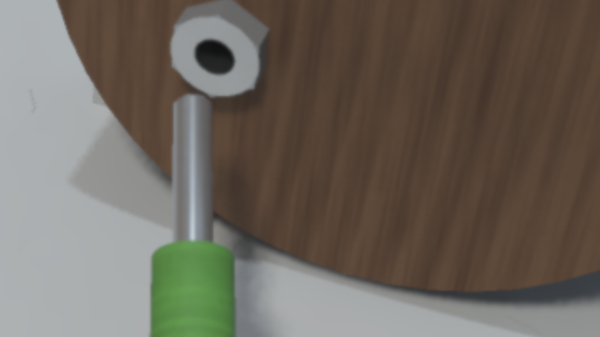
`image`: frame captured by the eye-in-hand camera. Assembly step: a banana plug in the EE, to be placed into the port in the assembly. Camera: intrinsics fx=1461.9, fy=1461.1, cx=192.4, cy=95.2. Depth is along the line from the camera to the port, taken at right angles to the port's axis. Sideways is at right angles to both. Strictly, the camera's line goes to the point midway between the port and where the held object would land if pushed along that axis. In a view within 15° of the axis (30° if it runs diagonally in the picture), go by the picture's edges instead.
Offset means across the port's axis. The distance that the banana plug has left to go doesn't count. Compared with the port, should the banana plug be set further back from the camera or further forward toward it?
Further back

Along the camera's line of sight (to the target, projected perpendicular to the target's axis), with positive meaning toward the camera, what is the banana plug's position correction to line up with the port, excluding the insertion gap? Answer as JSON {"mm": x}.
{"mm": -1}

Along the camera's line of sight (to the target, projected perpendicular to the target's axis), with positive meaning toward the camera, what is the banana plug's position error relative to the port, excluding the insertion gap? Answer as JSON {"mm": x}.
{"mm": 1}

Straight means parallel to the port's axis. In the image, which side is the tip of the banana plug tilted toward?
Left

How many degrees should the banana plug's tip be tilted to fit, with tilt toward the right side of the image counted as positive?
26°

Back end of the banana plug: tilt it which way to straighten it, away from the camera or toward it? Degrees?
Toward the camera, 13°

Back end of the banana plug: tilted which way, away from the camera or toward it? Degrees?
Away from the camera, 13°
